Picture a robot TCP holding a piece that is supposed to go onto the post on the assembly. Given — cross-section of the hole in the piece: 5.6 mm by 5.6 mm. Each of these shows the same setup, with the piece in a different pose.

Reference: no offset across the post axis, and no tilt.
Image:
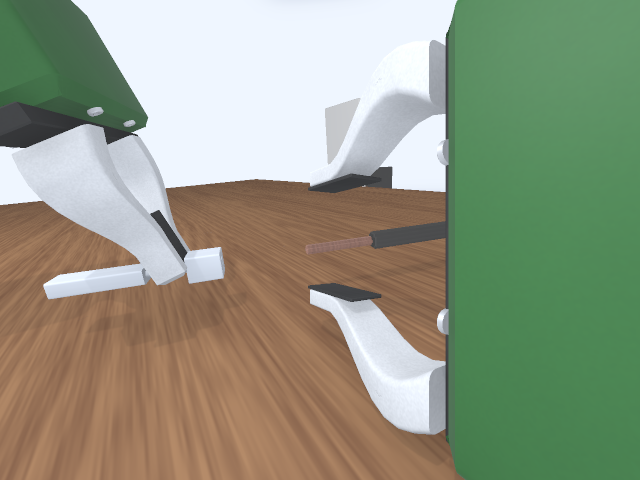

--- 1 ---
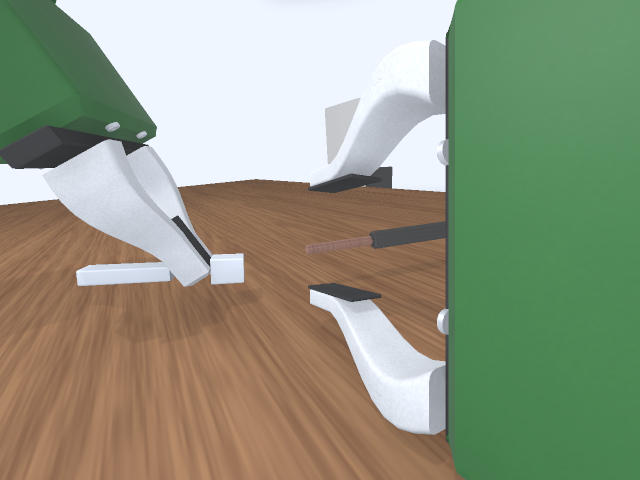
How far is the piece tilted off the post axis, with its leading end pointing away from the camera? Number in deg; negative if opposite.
+1
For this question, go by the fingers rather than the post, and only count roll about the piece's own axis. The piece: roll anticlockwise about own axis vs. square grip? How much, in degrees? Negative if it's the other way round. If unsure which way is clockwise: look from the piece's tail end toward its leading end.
+6
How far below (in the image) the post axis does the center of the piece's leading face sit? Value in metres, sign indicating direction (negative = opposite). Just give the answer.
+0.005
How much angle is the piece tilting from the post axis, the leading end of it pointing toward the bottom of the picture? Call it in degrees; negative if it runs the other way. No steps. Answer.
+6
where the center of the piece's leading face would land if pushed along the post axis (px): (305, 258)
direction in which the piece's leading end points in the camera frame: [0.97, -0.02, 0.25]
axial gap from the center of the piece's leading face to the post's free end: 0.035 m

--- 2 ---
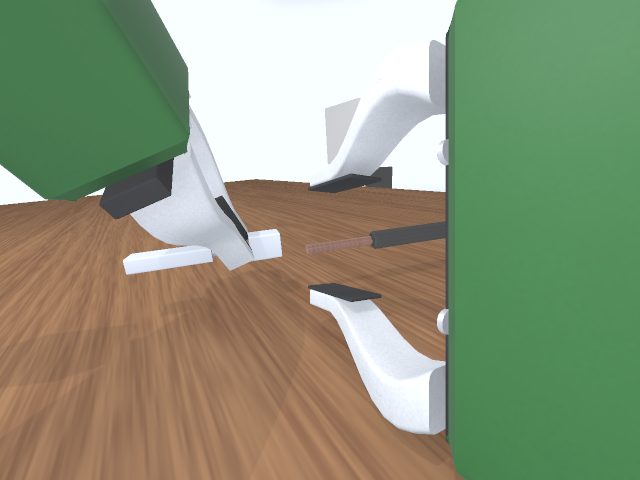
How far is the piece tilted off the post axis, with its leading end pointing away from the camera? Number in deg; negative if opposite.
+2
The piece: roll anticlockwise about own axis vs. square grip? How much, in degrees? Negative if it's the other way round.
+28
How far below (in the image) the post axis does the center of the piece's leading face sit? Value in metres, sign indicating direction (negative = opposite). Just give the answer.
-0.006
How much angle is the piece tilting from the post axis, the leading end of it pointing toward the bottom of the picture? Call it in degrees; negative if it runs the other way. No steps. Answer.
-1
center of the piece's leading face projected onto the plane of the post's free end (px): (303, 239)
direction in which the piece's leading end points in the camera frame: [0.95, -0.14, 0.26]
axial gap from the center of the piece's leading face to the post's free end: 0.014 m

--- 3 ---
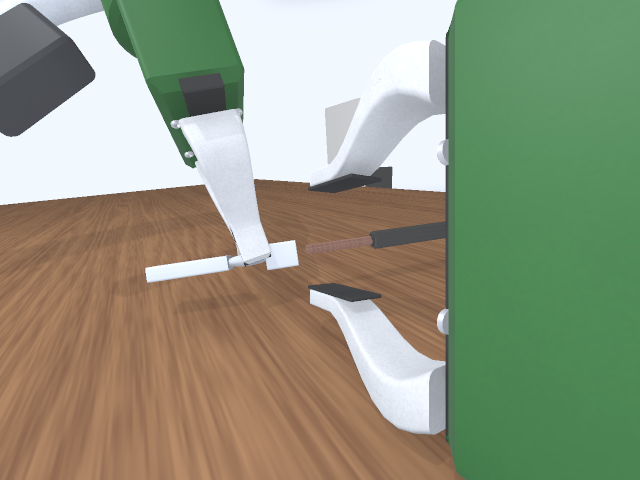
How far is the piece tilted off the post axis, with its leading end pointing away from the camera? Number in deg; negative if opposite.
-6
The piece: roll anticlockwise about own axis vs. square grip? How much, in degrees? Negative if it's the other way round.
-6
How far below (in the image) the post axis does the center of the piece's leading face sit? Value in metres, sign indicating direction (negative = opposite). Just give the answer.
+0.001
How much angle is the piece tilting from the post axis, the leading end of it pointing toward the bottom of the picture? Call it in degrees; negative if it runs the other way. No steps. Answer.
0
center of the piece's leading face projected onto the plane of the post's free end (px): (306, 250)
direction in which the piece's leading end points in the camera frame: [0.98, -0.14, 0.13]
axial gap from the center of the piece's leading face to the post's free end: 0.006 m

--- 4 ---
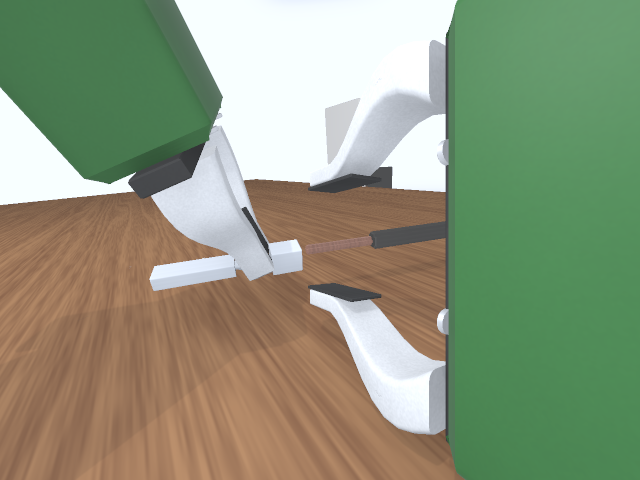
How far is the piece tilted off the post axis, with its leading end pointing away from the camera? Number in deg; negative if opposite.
+1
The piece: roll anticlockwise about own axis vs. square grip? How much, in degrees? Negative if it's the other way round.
+3
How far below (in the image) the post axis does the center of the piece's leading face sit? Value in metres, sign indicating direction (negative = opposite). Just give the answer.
+0.002
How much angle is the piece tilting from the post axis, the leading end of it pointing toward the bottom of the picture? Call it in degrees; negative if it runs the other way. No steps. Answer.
-1
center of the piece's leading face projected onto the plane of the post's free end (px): (305, 253)
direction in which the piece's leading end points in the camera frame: [0.96, -0.14, 0.26]
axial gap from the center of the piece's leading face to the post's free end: 0.003 m

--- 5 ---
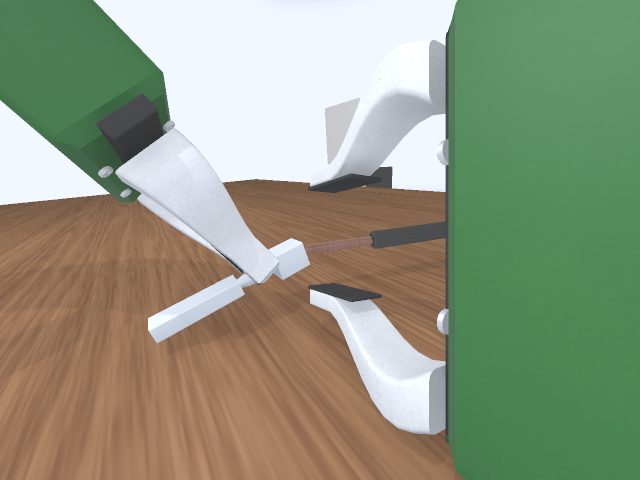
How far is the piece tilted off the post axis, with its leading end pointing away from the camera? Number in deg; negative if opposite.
+11
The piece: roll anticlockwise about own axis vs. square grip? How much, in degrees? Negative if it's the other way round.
-16
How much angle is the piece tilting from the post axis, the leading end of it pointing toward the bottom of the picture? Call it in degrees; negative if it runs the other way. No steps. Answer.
-19
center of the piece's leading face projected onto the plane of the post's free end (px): (308, 249)
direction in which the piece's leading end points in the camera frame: [0.81, -0.43, 0.41]
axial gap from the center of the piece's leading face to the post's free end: 0.004 m

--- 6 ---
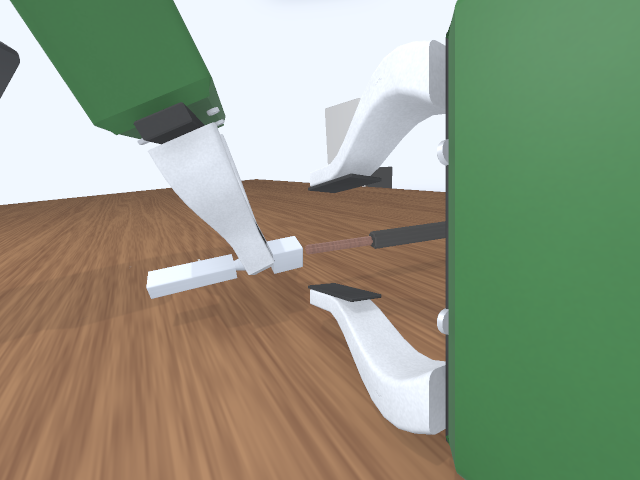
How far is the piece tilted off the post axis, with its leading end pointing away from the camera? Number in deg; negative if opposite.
+7
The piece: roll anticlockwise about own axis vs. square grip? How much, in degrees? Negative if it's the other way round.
-18
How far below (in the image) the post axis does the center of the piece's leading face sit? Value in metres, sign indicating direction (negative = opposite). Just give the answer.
0.000
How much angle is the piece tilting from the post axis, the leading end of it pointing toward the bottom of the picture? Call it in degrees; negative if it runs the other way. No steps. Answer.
-4
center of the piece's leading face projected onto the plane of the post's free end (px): (305, 250)
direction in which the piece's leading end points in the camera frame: [0.92, -0.20, 0.35]
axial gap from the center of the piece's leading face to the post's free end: 0.004 m

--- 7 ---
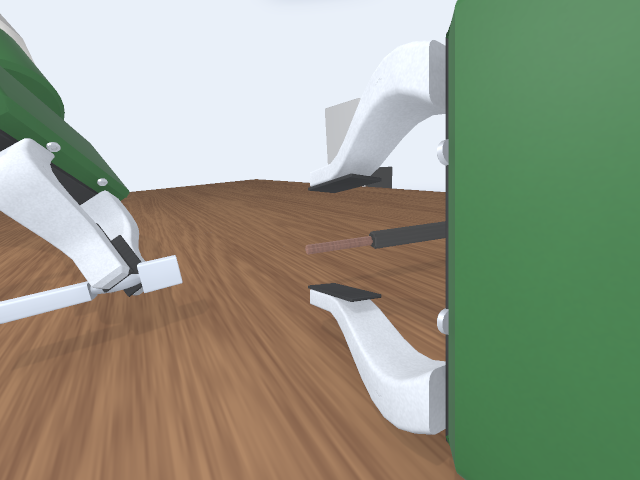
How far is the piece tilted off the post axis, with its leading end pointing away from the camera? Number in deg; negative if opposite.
+14
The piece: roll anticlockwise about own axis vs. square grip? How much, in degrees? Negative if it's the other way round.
-25
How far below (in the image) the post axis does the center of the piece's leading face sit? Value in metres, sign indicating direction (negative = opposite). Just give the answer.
0.000
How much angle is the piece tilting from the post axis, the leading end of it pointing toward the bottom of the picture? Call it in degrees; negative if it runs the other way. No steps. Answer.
-6
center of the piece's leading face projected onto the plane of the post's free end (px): (305, 249)
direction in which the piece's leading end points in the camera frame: [0.86, -0.22, 0.46]
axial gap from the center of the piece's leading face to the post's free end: 0.066 m
